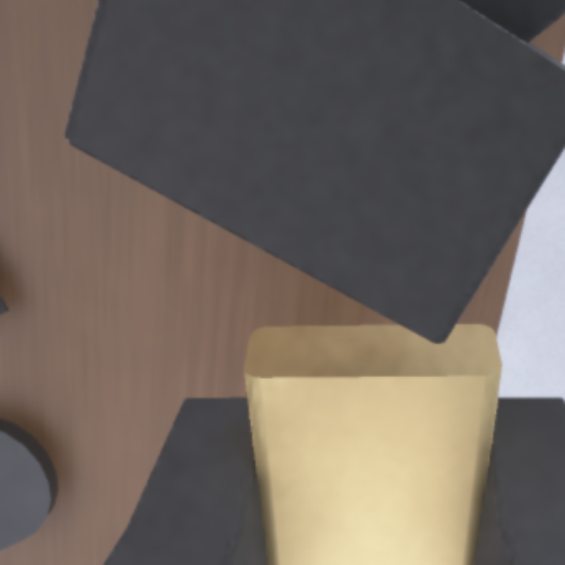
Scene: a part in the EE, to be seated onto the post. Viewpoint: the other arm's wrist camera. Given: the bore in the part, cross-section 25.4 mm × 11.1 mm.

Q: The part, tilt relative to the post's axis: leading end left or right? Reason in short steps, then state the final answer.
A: Leading end at (278, 221)
10 mm back along its center line: (333, 94)
If it were straight, that would be at (268, 81)
The difference has a component of 64.6 px right
At about 13.65 px/mm, that's 64.6 / 13.65 = 4.7 mm
Its back end leans asin(4.7 / 10) = 28° that way, so its leading end points left
Final answer: Left
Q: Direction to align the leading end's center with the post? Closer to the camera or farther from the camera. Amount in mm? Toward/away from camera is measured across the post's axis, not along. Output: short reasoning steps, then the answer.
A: Leading end at (278, 221), post at (372, 350)
Gap along the axis ≈ 12.6 mm
Pushed straight on, it lands at (288, 359)
Its miss has a component of 6.5 px closer to the camera
Scale that way ≈ 5.67 px/mm
Offset = 6.5 / 5.67 = 1.1 mm
Final answer: Farther, 1.1 mm
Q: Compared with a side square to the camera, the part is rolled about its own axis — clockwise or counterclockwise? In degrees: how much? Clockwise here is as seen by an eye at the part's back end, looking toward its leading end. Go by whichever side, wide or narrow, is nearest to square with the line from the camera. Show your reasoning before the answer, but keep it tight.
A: Across its leading end, its midline runs from (97, 120) to (443, 313)
Square to the camera, that would run from (95, 122) to (442, 310)
So it's rolled about 2° clockwise
Final answer: Clockwise, 2 degrees
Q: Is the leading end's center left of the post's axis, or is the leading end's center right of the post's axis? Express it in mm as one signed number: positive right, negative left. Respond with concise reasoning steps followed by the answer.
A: Leading end at (278, 221), post at (372, 350)
Gap along the axis ≈ 12.6 mm
Pushed straight on, it lands at (288, 359)
Its miss has a component of 83.7 px left
Scale that way ≈ 10.76 px/mm
Offset = 83.7 / 10.76 = 7.8 mm
Final answer: -7.8
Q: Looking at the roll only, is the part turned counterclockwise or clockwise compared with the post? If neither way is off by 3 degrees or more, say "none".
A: Clockwise
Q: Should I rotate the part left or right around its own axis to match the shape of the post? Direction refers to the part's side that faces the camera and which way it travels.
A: Right
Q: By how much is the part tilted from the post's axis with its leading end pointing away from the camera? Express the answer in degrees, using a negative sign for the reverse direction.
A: -5
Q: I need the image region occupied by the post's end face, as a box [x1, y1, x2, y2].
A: [242, 323, 504, 378]
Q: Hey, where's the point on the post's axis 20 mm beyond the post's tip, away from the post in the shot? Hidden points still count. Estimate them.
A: (374, 111)
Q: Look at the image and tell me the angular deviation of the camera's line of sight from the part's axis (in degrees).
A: 74 degrees
